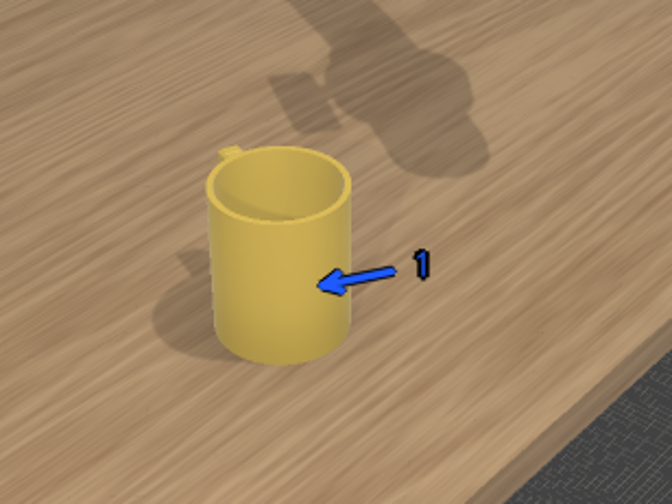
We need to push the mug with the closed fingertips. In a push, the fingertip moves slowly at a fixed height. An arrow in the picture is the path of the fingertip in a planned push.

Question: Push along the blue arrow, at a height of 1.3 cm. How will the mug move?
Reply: It slides along with almost no turn.

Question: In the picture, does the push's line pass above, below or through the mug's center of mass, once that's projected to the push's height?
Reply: Through it

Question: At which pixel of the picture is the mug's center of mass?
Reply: (275, 258)

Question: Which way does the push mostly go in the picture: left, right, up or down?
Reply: left

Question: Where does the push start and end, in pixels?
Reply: From (392, 271) to (323, 285)
